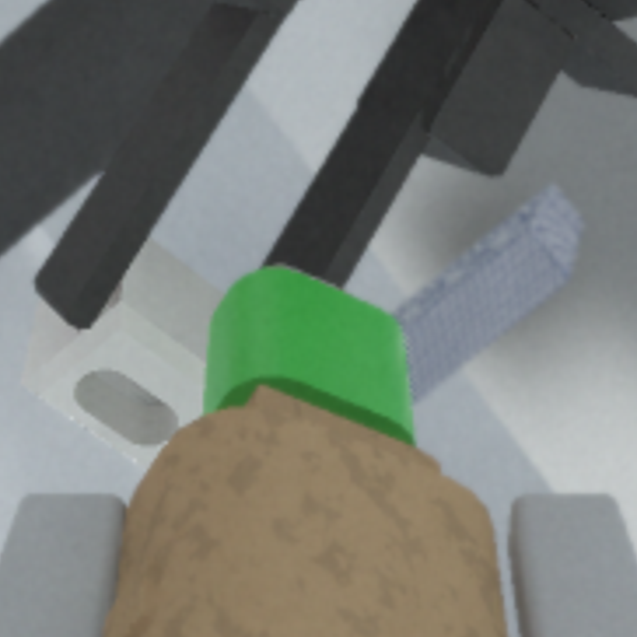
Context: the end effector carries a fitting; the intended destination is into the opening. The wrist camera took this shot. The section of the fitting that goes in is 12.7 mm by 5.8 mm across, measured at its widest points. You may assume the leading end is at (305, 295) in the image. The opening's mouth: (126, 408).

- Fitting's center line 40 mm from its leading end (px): (312, 620)
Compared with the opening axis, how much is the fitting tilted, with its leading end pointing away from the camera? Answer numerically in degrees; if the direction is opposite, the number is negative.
+1.4
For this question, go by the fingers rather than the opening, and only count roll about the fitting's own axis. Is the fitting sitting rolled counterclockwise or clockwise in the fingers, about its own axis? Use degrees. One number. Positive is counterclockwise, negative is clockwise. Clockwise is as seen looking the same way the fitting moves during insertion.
-28.7
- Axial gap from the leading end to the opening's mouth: 6 mm
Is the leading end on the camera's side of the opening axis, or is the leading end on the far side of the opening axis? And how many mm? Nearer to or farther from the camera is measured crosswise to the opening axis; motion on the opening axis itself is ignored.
Camera's side, 23 mm
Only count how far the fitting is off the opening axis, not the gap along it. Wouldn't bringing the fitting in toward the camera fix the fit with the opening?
No
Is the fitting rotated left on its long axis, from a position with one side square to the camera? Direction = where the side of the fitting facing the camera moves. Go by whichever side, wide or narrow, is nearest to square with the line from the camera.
No
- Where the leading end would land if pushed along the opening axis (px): (303, 262)
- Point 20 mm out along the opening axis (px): (111, 553)
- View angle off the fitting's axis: 40.2°
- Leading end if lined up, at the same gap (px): (122, 445)
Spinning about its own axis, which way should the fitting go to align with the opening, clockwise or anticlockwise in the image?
It should go clockwise.
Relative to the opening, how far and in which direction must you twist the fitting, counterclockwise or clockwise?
Twist it 17.1° clockwise.
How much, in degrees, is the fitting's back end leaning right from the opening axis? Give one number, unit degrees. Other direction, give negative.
-1.5
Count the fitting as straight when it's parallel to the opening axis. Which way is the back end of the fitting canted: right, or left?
It's canted left.
